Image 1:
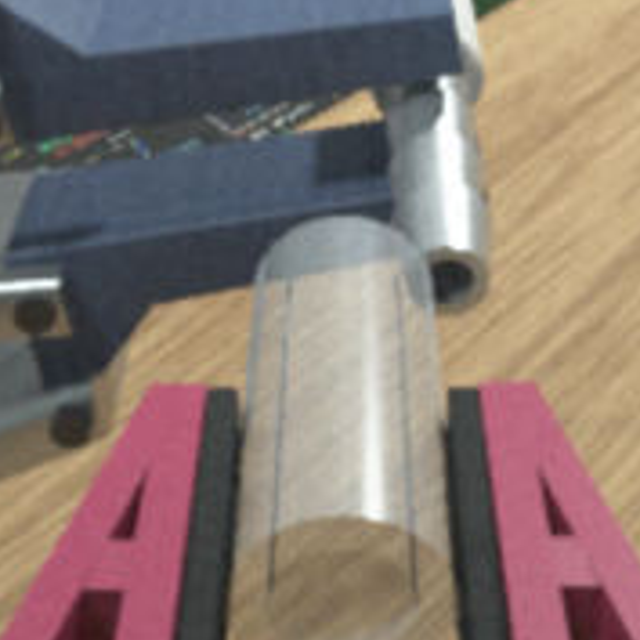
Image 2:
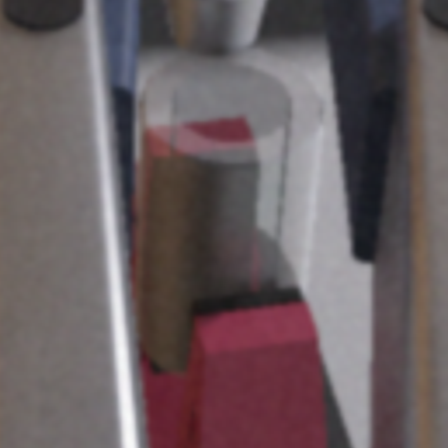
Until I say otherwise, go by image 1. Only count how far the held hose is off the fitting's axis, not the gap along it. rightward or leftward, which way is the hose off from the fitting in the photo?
leftward

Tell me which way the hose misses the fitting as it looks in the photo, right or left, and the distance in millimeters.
Left, 9.0 millimeters
